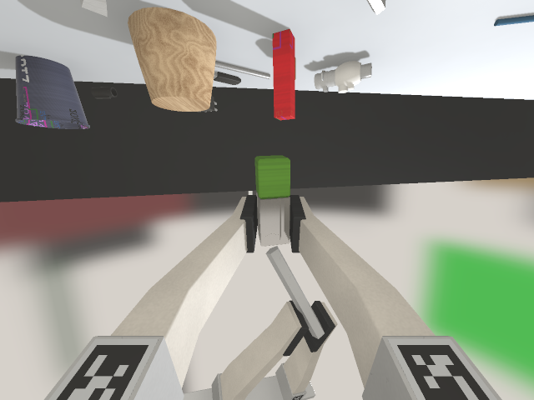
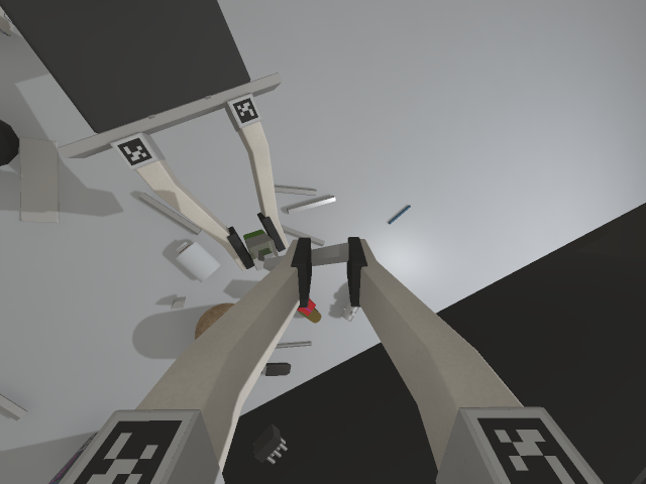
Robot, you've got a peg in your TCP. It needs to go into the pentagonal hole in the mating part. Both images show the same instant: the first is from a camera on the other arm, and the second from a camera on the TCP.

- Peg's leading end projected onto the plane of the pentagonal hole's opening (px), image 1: (271,235)
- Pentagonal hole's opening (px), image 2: (265,255)
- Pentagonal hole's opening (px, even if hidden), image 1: (273,238)
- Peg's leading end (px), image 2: (269,264)
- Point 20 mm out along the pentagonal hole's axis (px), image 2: (269,262)
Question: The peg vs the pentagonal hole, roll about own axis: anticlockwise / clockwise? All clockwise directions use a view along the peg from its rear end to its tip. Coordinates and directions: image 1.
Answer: Clockwise
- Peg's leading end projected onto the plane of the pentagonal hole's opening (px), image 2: (266,260)
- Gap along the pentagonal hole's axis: 12.0 mm
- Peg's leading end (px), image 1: (272,250)
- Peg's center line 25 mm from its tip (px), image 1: (287,277)
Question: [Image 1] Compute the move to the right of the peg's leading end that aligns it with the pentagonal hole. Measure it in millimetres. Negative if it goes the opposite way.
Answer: 0.9
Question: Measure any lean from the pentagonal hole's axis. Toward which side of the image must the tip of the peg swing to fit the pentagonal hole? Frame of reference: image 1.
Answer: Right
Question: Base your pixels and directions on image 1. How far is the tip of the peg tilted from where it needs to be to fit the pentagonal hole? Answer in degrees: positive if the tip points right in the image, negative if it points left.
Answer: -26.7°
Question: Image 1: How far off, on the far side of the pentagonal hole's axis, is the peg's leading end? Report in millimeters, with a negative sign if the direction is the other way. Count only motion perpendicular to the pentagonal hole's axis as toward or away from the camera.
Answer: 3.9
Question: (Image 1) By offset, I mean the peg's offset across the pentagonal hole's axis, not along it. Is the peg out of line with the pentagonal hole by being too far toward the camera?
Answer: No
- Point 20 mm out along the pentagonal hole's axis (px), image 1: (273,262)
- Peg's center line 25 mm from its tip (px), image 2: (287,261)
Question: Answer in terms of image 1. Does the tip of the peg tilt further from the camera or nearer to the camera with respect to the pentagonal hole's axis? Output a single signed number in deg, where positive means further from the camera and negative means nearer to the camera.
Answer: 8.8
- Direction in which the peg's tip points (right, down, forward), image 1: [-0.47, -0.87, -0.14]
